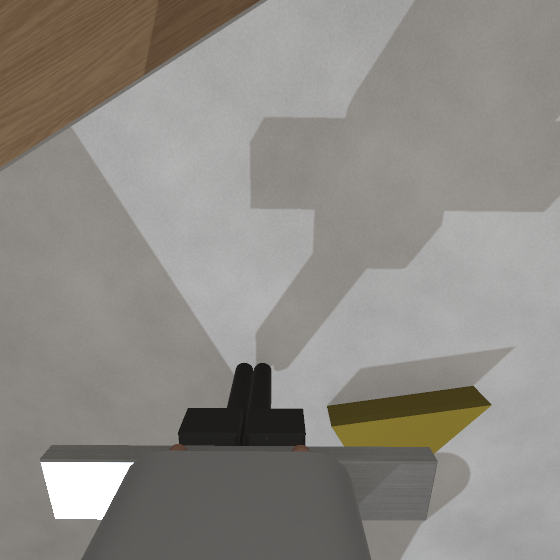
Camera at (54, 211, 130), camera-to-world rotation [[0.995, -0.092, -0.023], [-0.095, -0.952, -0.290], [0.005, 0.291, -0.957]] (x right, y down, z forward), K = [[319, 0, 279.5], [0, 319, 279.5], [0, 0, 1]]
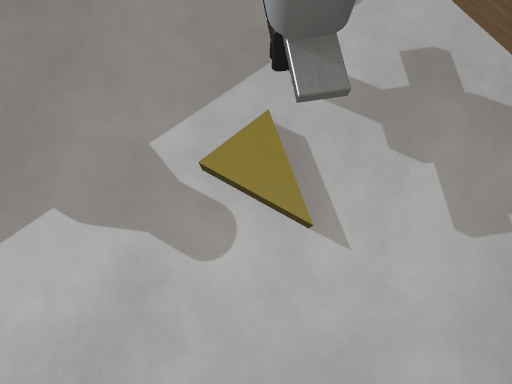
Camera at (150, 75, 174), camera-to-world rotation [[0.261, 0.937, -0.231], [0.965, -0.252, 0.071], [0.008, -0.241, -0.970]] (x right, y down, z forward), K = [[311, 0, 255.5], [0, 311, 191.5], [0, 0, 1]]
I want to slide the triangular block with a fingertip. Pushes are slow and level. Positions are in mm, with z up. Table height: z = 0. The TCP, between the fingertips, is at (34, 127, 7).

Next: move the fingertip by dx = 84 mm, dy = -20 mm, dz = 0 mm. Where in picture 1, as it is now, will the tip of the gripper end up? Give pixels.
(441, 403)

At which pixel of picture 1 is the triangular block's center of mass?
(394, 434)

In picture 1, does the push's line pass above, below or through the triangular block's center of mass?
Above it

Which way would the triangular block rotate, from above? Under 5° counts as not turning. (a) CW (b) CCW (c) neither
a
